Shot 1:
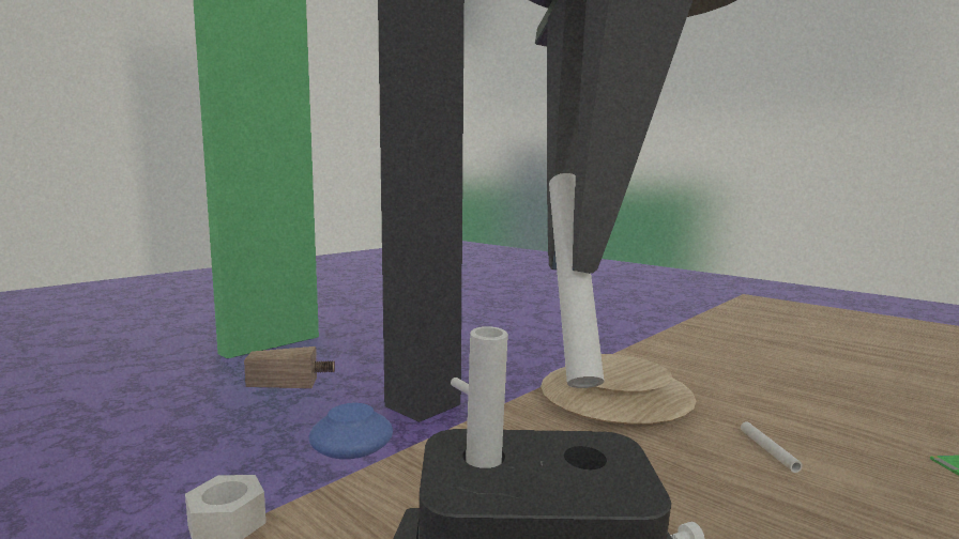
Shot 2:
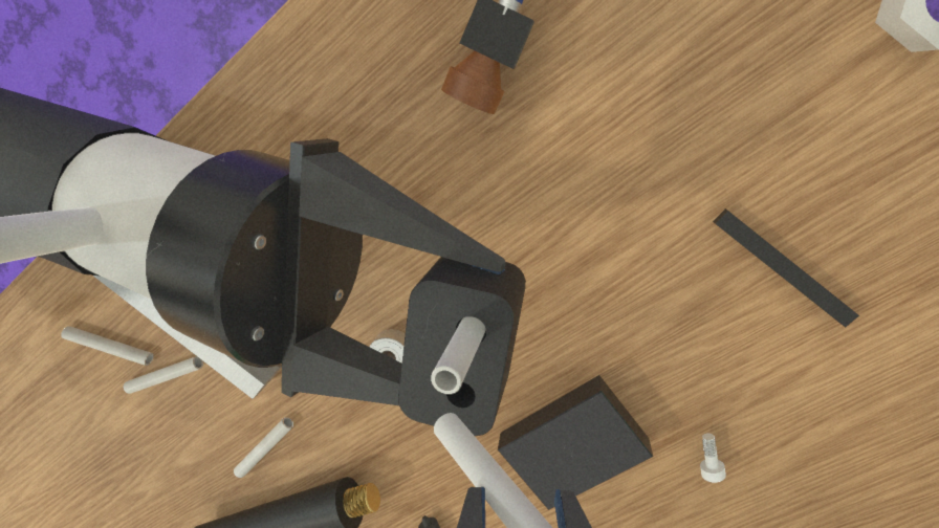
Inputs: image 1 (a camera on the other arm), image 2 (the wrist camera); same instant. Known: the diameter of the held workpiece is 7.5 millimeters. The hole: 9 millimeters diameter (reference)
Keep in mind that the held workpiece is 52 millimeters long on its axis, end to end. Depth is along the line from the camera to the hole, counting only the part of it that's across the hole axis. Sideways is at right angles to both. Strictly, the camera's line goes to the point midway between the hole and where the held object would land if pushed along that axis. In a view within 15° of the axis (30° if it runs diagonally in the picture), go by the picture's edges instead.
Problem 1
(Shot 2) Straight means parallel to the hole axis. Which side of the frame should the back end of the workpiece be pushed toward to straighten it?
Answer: Left
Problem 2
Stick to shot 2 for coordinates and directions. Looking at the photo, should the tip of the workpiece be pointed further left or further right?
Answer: It should be pointed further right.
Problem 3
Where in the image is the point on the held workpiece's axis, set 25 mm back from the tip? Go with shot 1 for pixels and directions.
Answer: (574, 275)
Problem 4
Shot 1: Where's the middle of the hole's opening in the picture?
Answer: (585, 457)
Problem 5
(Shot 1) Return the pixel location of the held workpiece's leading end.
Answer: (585, 382)
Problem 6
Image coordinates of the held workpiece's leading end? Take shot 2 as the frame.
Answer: (446, 425)
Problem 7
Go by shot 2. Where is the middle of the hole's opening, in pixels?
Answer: (460, 394)
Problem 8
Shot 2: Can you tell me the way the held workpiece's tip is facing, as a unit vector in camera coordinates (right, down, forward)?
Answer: [-0.51, -0.36, 0.79]
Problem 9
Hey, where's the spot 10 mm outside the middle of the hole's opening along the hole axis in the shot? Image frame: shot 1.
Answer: (588, 414)
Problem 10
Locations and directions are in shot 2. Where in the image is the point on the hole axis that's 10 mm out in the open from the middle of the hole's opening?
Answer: (452, 413)
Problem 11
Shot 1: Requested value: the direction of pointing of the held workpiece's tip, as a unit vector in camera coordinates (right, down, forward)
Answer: [0.01, 0.87, -0.50]
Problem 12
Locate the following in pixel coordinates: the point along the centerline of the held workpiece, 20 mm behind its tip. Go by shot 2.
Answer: (485, 473)
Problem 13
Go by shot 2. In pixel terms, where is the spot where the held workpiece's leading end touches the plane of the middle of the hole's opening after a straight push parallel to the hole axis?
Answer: (461, 391)
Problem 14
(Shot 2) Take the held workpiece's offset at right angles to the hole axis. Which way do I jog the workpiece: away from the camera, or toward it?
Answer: away
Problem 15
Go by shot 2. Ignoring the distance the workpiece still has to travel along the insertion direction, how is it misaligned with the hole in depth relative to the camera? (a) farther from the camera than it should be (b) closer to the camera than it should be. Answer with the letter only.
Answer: b
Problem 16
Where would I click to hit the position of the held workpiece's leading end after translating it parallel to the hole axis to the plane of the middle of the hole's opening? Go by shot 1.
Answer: (579, 457)
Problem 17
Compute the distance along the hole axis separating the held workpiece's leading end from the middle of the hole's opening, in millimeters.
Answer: 17
